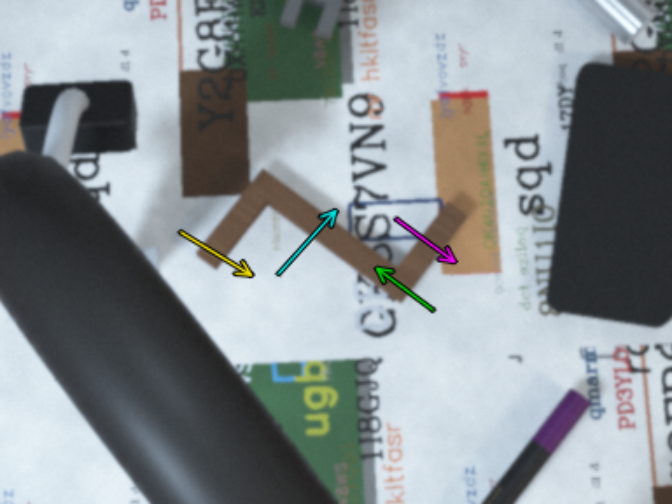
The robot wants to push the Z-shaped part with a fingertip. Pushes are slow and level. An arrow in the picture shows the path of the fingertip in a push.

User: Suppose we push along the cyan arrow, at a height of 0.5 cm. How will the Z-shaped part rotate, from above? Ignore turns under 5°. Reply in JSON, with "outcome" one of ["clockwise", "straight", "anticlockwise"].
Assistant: {"outcome": "clockwise"}
